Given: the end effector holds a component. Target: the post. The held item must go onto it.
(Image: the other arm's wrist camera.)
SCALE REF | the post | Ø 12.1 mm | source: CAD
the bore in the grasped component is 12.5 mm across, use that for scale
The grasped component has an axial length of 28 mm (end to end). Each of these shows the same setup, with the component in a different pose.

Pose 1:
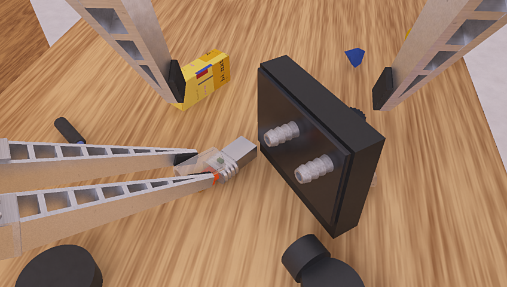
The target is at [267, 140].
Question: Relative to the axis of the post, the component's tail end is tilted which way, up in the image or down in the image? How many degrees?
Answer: Down, 5°
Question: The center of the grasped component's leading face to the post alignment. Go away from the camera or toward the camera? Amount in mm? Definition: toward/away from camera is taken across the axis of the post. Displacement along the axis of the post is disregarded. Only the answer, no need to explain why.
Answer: Away, 5 mm

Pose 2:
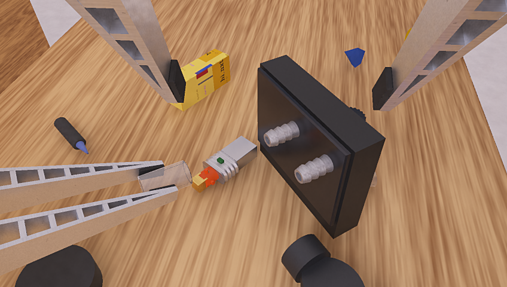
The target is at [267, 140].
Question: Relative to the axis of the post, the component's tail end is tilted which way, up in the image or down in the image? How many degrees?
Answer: Up, 2°
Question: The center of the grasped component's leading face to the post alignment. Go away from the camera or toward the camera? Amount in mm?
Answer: Away, 4 mm

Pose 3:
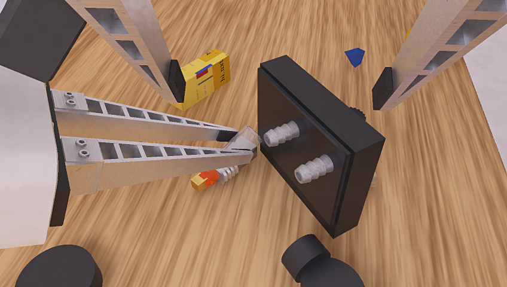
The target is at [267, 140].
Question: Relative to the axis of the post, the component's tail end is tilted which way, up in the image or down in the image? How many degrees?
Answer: Down, 22°
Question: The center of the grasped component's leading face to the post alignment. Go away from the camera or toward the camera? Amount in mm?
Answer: Toward, 7 mm

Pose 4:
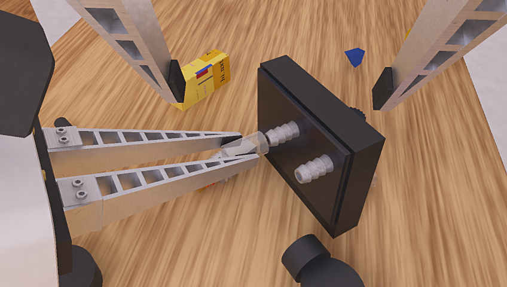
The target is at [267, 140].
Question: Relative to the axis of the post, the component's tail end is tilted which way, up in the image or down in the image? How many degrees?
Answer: 0°
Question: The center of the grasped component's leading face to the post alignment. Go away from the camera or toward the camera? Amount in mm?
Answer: 0 mm

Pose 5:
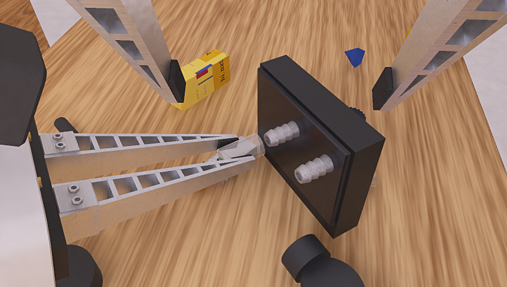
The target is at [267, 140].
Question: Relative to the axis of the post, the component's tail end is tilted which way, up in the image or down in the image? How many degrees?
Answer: Down, 1°
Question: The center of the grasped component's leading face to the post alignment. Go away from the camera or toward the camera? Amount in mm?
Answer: Toward, 2 mm

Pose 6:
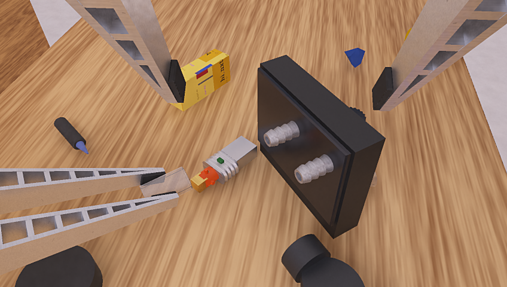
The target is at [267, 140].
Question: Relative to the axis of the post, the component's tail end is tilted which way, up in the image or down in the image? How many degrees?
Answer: Down, 3°
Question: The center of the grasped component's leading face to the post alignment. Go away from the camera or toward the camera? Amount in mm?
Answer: Toward, 3 mm

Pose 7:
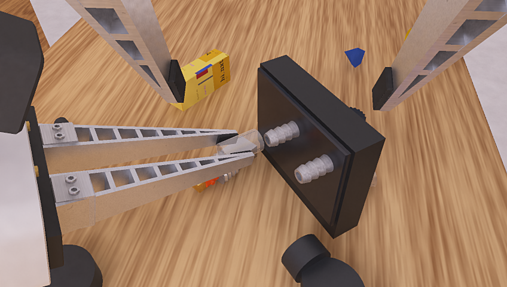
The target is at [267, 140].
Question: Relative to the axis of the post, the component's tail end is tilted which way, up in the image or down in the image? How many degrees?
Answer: Down, 1°
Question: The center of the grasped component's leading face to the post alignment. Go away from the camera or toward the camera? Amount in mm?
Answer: Toward, 3 mm

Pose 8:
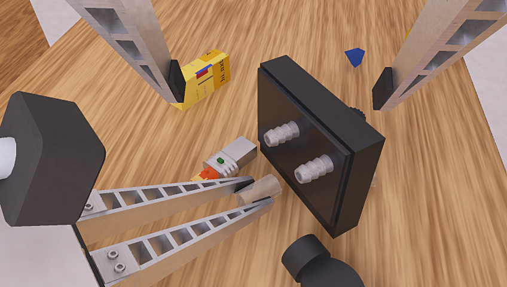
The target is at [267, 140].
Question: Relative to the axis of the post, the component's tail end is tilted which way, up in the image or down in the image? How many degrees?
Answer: Down, 4°
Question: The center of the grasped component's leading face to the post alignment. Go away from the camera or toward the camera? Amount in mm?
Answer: Toward, 8 mm
